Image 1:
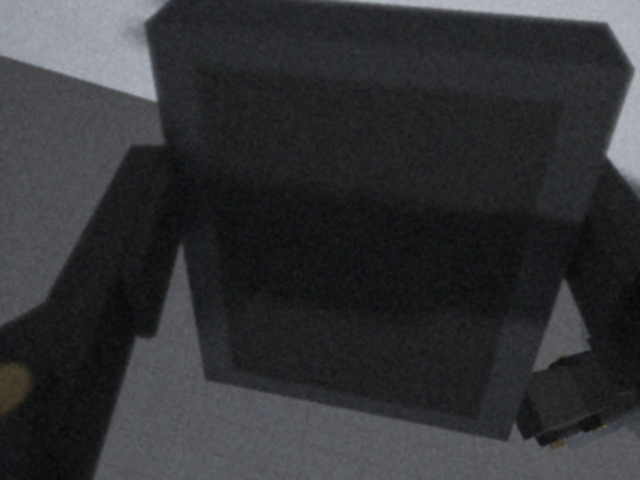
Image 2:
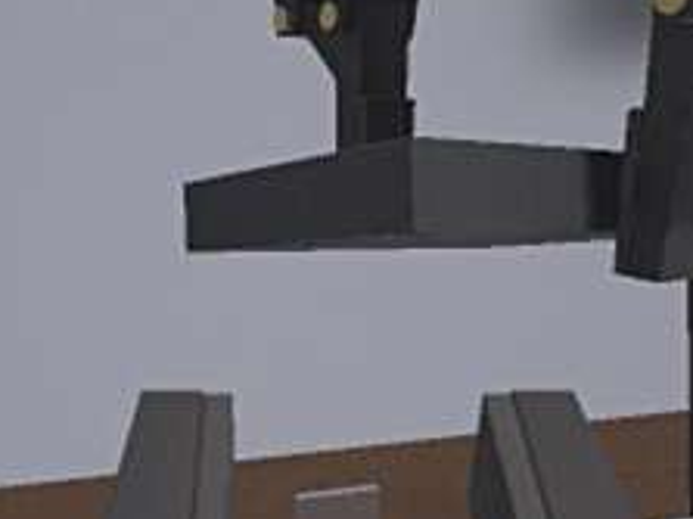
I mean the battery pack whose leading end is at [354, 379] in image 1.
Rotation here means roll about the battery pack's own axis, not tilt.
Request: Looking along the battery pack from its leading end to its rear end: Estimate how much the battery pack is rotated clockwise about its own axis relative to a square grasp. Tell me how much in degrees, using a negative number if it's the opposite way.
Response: -11.2
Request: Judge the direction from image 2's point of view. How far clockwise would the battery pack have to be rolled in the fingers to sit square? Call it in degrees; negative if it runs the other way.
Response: 11.2
